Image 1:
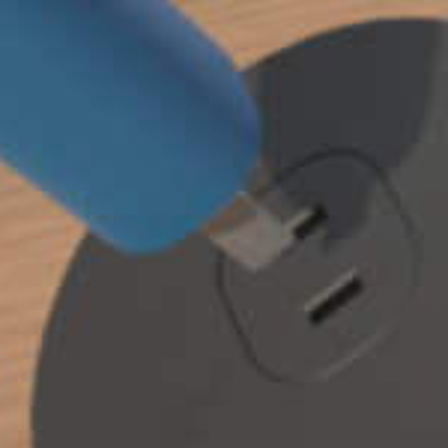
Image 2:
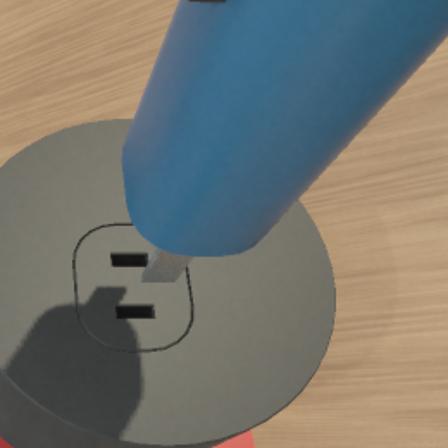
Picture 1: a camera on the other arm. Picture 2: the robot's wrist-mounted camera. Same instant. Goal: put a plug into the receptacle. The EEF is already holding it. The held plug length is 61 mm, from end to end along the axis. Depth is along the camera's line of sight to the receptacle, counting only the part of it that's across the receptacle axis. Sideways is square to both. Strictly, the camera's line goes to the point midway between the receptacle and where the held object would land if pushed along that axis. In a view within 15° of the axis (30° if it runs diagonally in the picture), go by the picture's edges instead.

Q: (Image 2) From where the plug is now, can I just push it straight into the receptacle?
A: Yes. It's lined up and straight, so push it straight in.

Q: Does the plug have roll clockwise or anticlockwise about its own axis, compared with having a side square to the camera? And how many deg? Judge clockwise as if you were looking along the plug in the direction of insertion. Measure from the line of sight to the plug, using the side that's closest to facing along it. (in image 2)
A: 32° anticlockwise
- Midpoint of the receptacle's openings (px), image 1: x=315, y=264
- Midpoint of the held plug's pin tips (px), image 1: x=257, y=218
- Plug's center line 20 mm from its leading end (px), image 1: x=154, y=133
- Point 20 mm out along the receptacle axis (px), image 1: x=218, y=185
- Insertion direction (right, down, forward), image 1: [0.41, 0.41, 0.81]
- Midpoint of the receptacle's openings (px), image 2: x=132, y=285
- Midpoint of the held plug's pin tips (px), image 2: x=153, y=251
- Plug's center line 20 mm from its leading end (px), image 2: x=201, y=172
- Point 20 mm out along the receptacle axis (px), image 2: x=169, y=223
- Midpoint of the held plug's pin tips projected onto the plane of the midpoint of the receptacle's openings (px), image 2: x=132, y=285
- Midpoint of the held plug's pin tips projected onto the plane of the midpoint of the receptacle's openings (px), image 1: x=315, y=264

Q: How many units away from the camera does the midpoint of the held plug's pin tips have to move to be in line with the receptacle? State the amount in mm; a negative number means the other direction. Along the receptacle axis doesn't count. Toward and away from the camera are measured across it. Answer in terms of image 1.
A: 0.0

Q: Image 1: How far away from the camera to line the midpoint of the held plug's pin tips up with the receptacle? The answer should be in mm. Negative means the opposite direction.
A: 0.0
